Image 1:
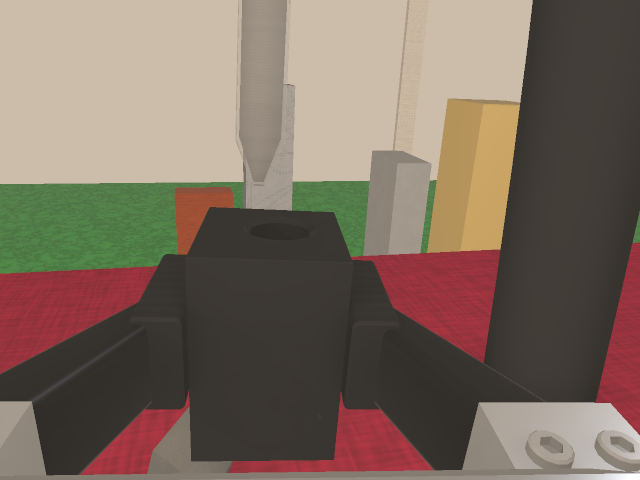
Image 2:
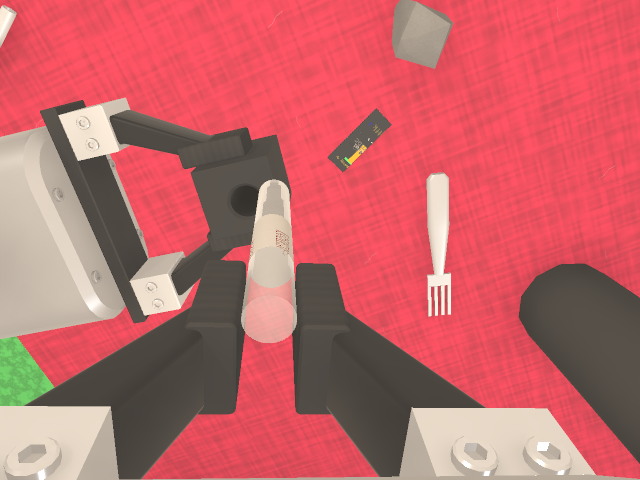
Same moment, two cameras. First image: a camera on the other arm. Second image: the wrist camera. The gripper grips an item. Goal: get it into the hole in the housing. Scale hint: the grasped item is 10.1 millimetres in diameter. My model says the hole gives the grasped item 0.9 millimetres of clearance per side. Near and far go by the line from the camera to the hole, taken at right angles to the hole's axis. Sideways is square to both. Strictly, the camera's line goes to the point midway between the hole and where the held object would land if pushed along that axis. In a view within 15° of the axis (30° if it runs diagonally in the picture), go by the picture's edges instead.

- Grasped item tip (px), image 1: (258, 185)
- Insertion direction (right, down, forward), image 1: [-0.07, 0.94, 0.34]
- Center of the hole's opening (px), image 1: (279, 227)
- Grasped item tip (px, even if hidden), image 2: (274, 186)
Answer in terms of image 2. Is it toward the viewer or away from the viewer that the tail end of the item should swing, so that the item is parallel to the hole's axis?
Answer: Away
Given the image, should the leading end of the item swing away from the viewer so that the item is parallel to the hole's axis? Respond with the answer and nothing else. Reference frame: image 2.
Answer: No
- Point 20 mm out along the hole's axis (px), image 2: (237, 221)
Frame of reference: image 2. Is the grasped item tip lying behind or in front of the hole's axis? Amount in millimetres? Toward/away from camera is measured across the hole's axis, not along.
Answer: In front, 10.9 mm
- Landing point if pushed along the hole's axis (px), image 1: (257, 208)
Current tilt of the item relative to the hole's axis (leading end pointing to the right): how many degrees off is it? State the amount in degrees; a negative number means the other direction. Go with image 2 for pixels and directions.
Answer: -4
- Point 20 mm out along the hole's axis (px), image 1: (284, 121)
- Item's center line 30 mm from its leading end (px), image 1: (263, 33)
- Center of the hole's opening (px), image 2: (246, 202)
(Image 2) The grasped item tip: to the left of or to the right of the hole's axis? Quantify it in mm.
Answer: Right, 7.4 mm
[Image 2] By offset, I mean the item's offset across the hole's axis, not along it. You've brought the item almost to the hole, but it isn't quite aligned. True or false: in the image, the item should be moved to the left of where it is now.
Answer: True
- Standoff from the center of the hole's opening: 5.1 mm
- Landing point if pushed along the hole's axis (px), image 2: (275, 182)
